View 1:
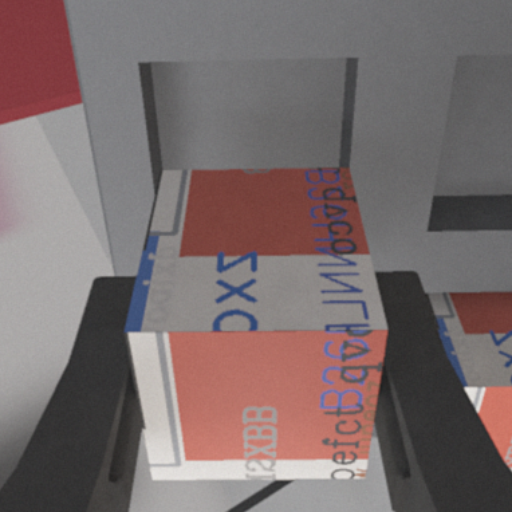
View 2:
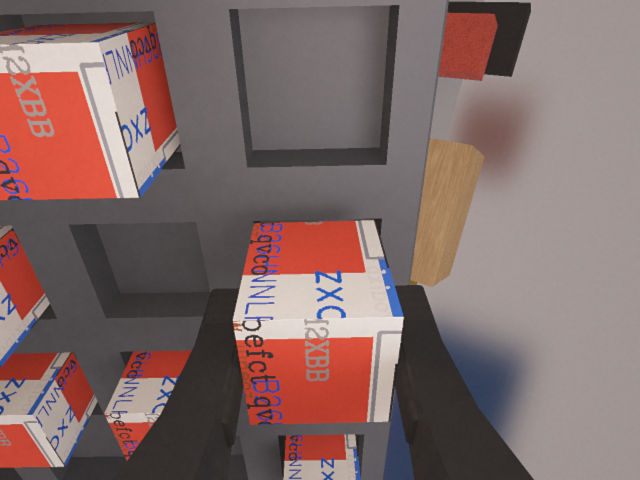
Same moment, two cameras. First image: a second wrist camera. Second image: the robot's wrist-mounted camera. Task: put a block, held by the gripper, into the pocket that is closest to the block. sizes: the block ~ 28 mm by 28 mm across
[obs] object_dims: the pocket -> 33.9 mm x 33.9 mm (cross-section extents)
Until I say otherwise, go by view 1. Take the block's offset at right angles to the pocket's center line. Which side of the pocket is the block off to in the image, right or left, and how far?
Right, 1 mm

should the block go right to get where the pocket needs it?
no

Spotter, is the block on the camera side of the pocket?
No

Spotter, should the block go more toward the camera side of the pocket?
Yes

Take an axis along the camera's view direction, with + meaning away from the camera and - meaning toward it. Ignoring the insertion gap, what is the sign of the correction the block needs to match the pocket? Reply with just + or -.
-
